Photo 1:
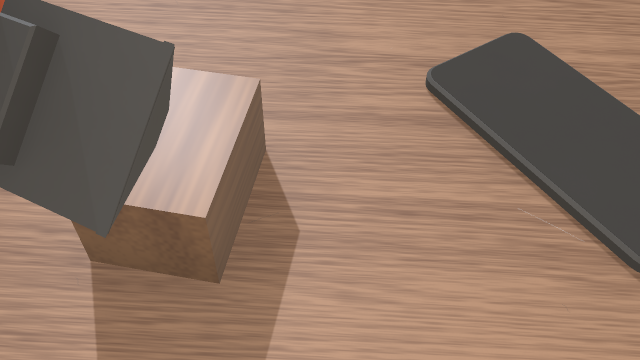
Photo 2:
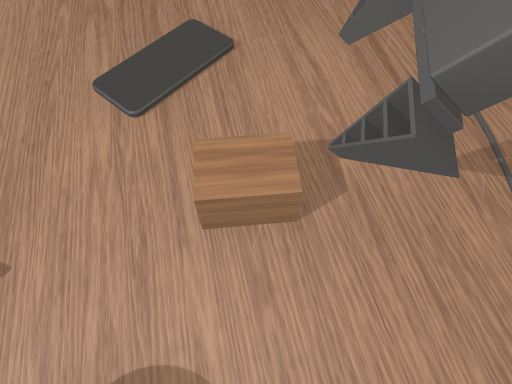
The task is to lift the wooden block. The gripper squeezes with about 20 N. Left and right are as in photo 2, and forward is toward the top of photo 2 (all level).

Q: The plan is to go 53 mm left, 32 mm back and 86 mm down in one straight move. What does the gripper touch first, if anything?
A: The wooden block
